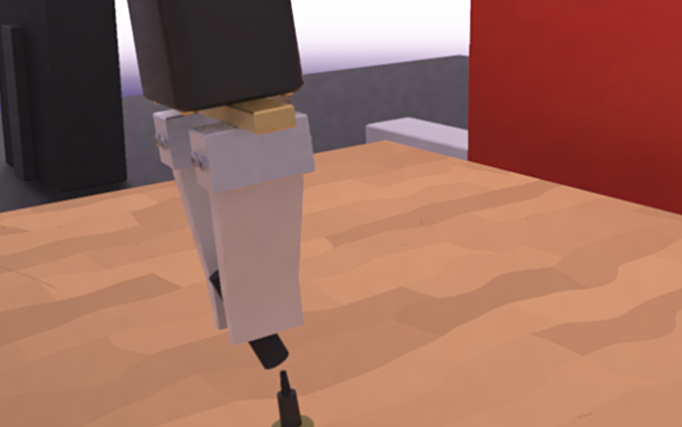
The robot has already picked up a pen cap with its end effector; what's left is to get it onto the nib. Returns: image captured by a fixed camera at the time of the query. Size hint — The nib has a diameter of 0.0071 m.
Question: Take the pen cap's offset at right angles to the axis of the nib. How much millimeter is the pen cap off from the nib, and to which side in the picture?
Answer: 1.3 mm to the left
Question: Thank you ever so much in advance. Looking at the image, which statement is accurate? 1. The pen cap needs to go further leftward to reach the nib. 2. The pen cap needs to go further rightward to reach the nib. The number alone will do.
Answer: 2
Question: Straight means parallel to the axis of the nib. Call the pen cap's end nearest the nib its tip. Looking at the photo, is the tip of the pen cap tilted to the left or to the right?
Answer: To the right.
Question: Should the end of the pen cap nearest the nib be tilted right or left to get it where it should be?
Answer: left
